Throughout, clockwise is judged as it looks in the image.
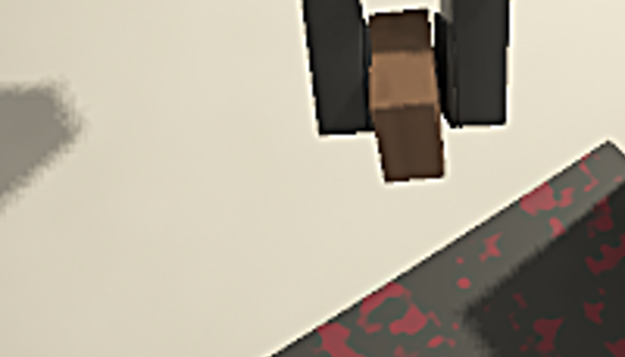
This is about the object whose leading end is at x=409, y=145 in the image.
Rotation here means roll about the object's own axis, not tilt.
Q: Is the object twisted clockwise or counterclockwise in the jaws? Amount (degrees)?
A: counterclockwise, 7°
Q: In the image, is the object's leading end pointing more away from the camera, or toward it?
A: toward
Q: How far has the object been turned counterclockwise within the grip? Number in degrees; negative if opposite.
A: +7
